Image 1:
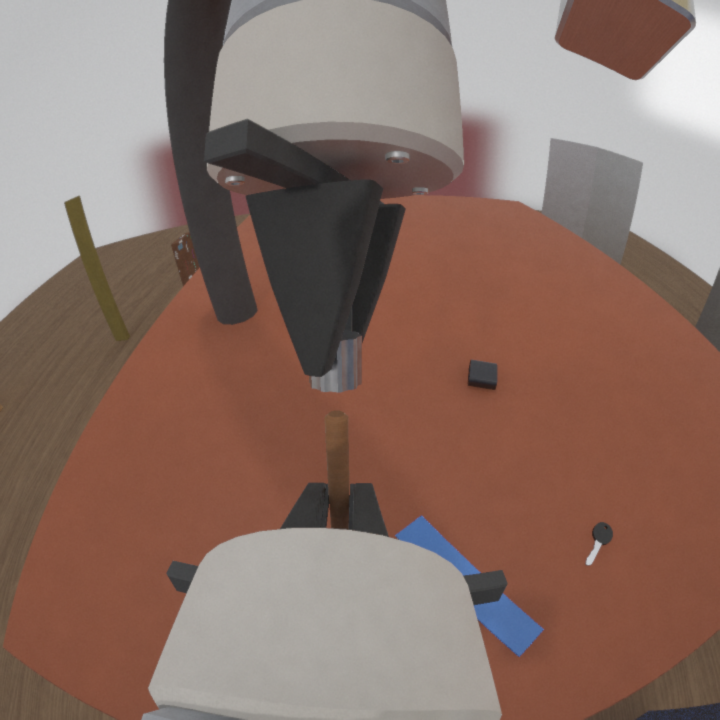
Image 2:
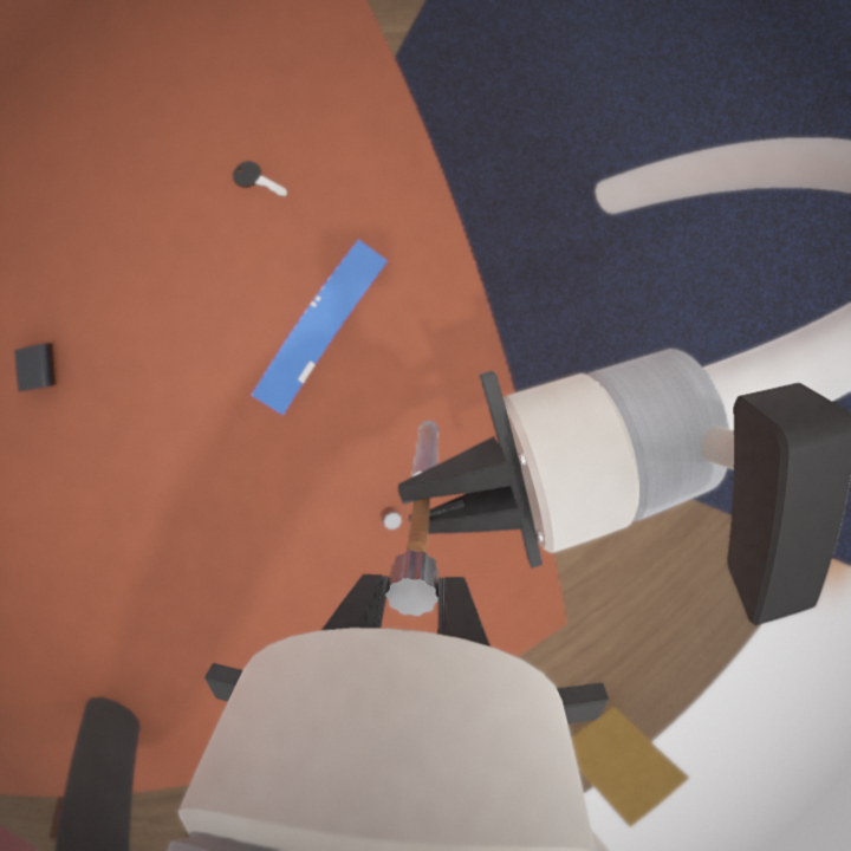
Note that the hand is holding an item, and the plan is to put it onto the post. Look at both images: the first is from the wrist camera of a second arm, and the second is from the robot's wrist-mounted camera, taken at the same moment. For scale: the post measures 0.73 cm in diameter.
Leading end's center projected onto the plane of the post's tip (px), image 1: (336, 413)
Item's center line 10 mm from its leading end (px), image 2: (412, 588)
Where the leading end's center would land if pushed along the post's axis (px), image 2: (416, 551)
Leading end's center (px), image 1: (335, 382)
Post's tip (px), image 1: (336, 413)
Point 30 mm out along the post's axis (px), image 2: (410, 610)
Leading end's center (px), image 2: (414, 569)
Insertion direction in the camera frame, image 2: [0.04, -0.29, 0.96]

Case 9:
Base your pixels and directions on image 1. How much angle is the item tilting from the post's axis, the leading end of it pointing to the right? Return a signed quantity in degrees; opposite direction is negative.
0

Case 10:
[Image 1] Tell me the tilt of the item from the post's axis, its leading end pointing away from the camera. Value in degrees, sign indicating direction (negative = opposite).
0
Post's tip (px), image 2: (416, 551)
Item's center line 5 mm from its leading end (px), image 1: (335, 366)
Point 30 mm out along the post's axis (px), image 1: (334, 315)
